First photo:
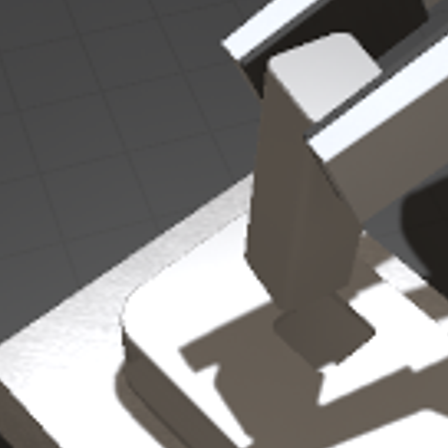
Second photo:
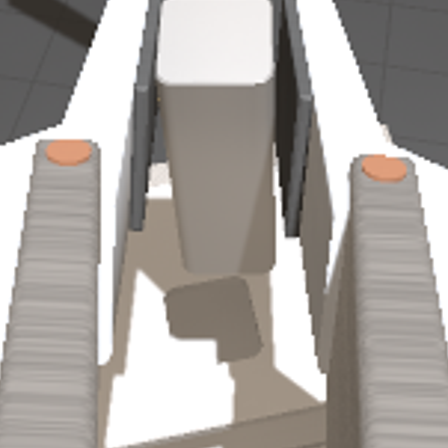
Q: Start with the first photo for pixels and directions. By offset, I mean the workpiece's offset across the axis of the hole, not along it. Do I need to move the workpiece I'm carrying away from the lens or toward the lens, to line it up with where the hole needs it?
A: I need to move it away from the lens.
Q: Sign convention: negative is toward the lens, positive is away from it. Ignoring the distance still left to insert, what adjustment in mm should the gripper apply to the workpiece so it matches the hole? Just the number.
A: 1.5
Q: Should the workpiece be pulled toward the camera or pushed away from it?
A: pushed
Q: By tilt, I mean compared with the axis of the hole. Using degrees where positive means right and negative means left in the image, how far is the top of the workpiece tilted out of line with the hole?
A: 2°
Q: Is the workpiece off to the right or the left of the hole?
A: It's off to the left.
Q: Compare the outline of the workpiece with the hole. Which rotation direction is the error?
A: Clockwise
